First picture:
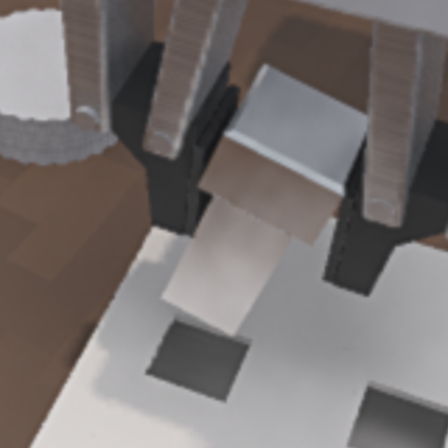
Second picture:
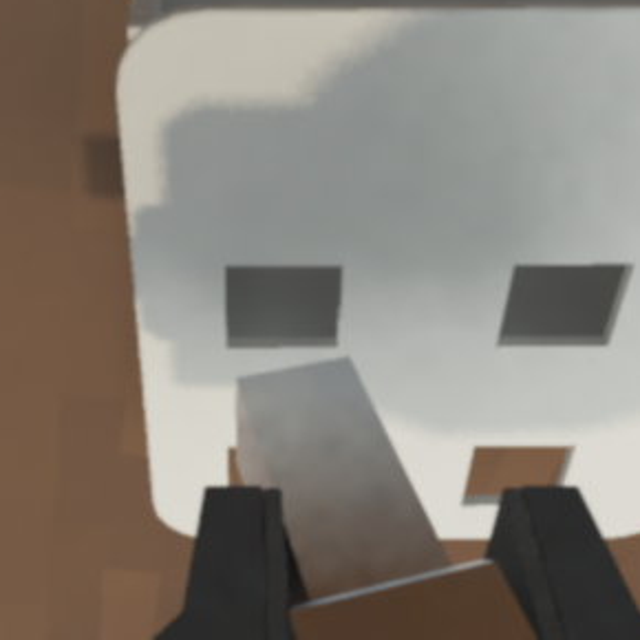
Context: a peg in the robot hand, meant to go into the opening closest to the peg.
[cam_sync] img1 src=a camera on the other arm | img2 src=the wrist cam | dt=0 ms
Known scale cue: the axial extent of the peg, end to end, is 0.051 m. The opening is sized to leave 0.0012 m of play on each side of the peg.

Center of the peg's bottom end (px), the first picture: (209, 291)
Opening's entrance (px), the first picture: (199, 356)
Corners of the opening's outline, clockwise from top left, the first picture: (174, 313), (252, 340), (225, 403), (143, 373)
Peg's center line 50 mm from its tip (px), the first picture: (302, 127)
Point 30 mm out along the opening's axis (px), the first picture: (210, 268)
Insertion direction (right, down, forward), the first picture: [0.00, 0.68, 0.73]
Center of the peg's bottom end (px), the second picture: (291, 407)
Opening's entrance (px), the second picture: (283, 308)
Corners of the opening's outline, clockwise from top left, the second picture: (224, 266), (345, 265), (338, 347), (225, 348)
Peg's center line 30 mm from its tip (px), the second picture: (366, 599)
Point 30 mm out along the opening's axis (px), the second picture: (293, 469)
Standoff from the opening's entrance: 21 mm
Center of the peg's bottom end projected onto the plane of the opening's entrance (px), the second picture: (284, 301)
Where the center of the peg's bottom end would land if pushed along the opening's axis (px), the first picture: (201, 351)

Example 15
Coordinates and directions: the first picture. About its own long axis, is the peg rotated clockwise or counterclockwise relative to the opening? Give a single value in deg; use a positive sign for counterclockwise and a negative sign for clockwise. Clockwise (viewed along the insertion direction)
0

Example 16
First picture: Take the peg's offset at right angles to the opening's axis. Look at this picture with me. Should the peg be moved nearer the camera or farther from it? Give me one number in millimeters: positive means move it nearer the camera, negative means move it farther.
+2 mm

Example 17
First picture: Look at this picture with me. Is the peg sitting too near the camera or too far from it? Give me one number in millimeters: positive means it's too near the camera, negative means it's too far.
-2 mm

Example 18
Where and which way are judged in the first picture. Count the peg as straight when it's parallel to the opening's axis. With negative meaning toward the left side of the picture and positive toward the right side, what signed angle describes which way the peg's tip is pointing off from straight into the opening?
-15°

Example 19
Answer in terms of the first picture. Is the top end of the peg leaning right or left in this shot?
Right.

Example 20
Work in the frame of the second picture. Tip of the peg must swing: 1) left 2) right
2

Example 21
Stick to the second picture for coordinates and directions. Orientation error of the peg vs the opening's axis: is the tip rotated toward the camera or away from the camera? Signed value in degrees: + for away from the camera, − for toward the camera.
3

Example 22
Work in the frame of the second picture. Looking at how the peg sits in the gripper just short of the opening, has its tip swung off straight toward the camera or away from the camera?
Its tip has swung 3° away from the camera.
